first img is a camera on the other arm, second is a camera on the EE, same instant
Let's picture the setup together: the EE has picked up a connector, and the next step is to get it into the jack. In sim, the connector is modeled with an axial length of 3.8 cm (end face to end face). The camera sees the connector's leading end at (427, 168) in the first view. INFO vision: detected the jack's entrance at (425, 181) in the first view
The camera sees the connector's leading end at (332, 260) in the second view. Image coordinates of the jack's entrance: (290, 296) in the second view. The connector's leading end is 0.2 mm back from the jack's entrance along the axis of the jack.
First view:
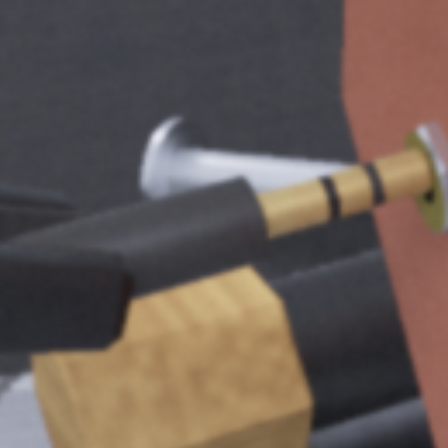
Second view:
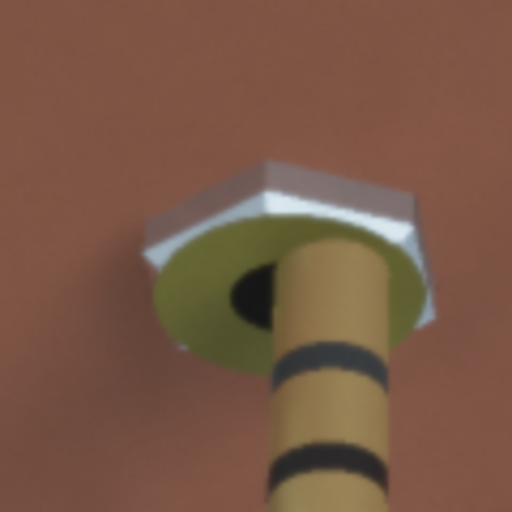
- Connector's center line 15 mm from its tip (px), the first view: (240, 222)
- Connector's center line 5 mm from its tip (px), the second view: (329, 397)
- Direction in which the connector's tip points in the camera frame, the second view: [-0.07, -0.68, 0.73]
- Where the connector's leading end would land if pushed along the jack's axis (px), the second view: (332, 256)
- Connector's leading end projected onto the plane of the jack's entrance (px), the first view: (429, 168)
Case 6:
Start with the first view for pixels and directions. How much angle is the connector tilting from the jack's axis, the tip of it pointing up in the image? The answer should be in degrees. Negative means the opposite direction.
0.5
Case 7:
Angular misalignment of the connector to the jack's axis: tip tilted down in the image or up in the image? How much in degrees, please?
0.5° up
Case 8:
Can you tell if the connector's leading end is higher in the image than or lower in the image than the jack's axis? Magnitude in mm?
1 mm higher
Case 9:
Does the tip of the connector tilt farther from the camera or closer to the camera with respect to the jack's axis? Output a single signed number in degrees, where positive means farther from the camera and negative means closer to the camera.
0.0
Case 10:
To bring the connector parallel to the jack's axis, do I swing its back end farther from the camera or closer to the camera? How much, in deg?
0.0°
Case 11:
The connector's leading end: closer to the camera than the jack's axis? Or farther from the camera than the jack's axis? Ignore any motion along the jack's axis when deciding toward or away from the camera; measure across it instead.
Closer
